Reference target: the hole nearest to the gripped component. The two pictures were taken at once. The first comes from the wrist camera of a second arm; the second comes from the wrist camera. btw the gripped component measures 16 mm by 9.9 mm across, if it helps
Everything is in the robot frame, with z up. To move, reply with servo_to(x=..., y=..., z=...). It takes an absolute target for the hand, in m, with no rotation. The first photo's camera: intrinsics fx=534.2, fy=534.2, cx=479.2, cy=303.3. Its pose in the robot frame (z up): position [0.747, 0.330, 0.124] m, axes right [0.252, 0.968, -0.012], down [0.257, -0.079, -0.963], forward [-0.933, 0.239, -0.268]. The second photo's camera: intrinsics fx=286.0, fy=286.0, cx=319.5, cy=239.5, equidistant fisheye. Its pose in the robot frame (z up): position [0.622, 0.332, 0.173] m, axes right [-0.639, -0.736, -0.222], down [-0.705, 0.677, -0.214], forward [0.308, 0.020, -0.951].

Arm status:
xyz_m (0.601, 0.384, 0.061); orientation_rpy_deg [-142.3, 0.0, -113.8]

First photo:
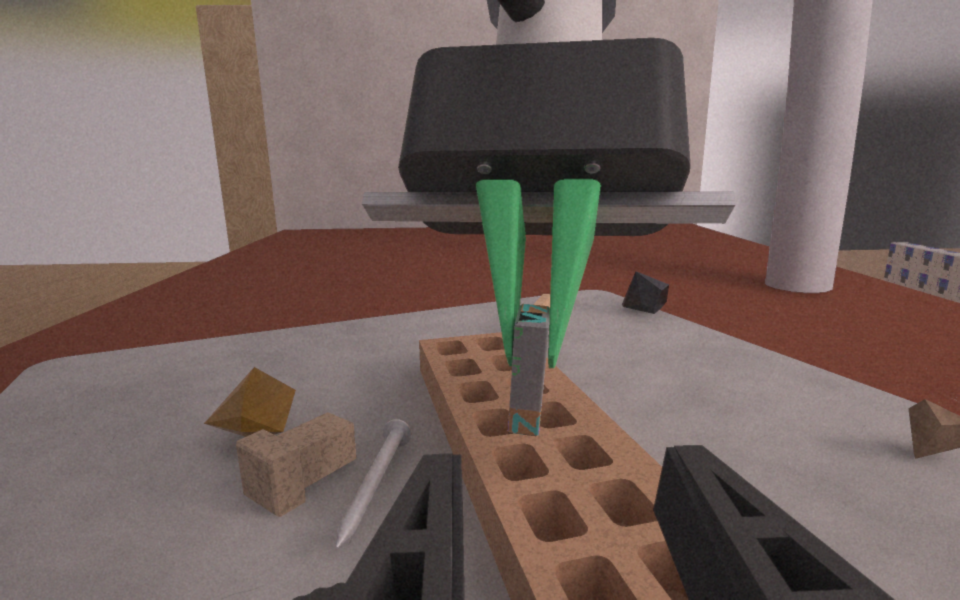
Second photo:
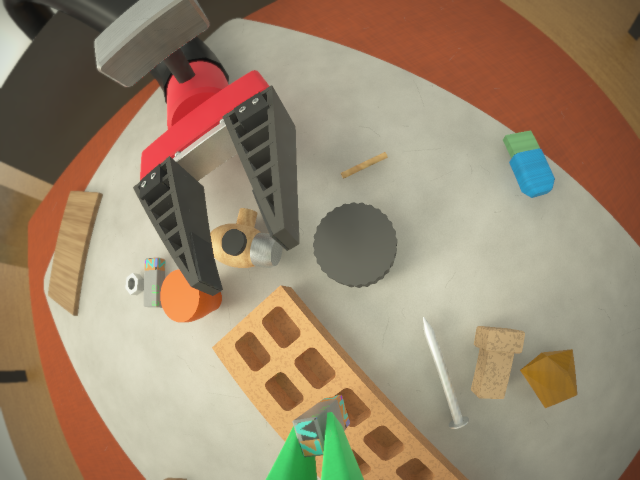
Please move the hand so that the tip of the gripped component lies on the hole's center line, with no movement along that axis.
servo_to(x=0.594, y=0.384, z=0.061)
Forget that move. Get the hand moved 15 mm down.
servo_to(x=0.601, y=0.384, z=0.046)
